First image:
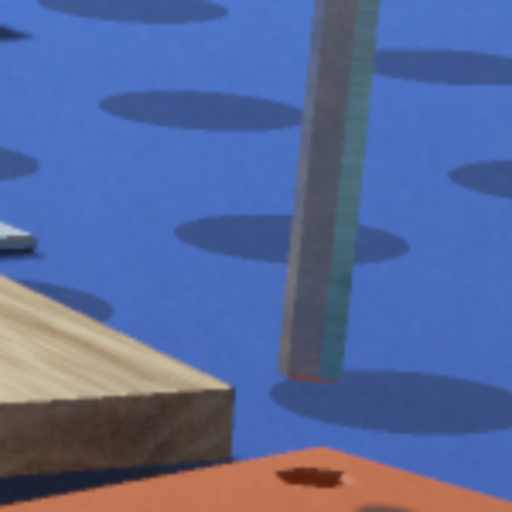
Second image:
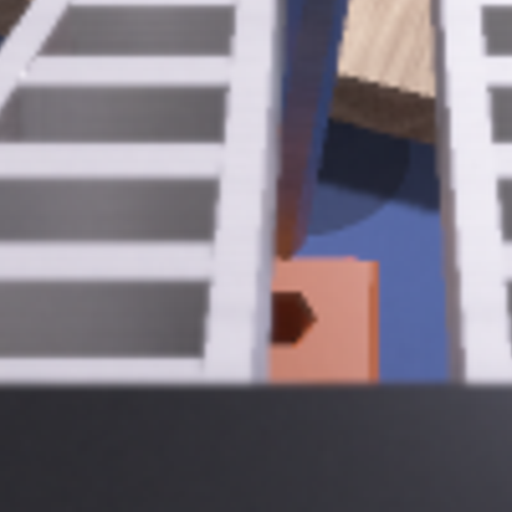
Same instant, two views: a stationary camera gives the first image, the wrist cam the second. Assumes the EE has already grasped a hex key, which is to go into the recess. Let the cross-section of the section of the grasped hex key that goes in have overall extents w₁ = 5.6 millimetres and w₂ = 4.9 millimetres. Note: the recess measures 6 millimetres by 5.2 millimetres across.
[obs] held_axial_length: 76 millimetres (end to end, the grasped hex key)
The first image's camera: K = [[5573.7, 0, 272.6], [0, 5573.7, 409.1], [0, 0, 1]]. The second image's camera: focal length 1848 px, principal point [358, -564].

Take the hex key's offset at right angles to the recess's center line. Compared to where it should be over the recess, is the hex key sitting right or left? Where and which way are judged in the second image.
left
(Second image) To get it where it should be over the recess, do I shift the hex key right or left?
right
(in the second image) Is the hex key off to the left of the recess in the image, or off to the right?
It's off to the left.
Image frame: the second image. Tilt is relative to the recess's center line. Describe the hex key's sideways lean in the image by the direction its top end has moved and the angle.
Right, 7°
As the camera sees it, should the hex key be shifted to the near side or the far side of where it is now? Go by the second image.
the near side
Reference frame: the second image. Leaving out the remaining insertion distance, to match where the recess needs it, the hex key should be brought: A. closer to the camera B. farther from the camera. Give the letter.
A
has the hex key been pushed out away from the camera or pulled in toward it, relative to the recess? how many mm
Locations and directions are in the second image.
pushed out away from the camera, 1 mm
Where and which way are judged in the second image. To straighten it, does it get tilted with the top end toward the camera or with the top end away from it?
Top toward
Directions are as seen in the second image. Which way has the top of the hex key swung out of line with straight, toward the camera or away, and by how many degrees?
Away from the camera, 4°
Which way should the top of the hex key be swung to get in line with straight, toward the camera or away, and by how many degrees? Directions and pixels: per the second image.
Toward the camera, 4°
